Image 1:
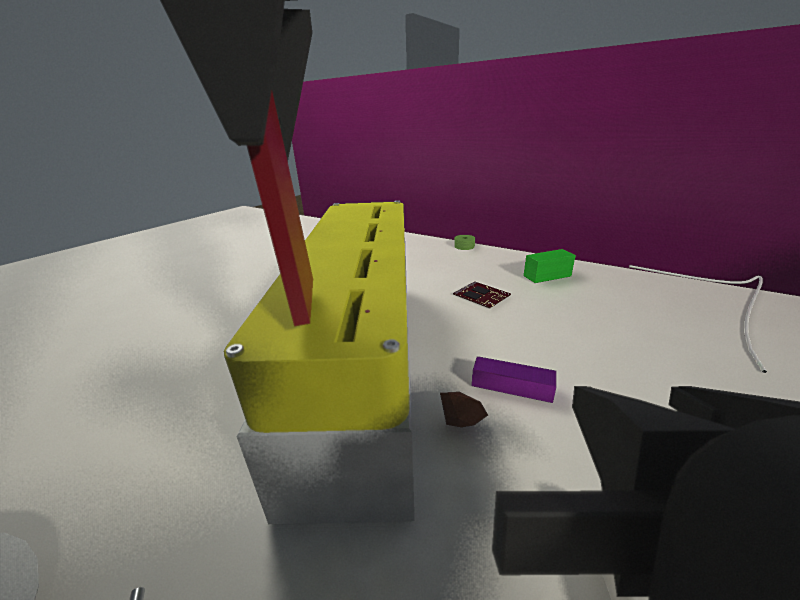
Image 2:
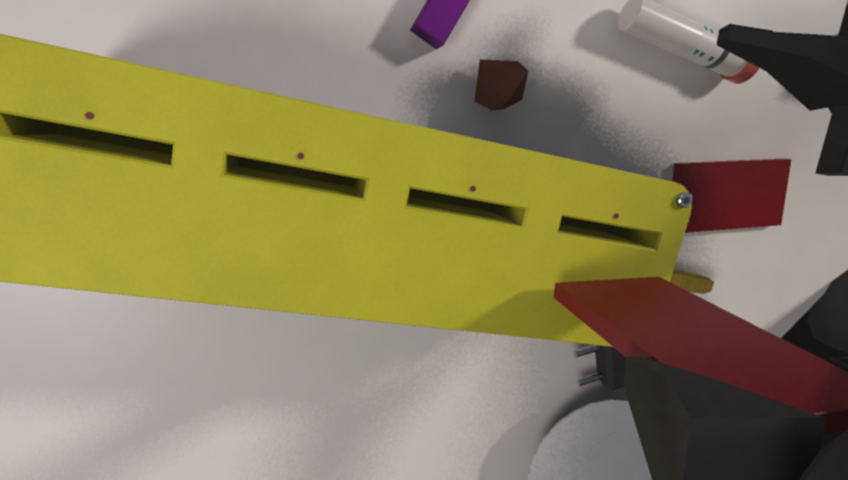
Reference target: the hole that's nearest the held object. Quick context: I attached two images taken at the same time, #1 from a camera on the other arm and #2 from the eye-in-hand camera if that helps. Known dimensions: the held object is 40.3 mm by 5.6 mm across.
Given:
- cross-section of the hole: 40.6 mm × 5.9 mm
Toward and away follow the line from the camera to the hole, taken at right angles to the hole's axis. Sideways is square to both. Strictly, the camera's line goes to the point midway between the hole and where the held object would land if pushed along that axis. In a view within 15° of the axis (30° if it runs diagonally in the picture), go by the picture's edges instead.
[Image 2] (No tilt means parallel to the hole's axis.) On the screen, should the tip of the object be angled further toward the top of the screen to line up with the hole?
No

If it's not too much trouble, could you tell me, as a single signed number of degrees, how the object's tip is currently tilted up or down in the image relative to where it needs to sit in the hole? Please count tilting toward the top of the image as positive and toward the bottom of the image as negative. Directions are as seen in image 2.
+3°

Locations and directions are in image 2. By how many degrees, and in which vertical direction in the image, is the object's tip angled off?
3° up

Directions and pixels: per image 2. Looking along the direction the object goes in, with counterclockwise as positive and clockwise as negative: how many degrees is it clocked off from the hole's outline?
11°

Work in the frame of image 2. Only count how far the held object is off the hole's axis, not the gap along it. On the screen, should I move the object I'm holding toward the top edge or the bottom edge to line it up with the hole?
top

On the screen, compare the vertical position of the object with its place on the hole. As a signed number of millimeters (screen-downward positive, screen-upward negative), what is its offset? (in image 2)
+18 mm

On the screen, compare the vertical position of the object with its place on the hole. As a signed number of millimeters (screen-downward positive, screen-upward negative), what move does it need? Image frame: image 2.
-18 mm
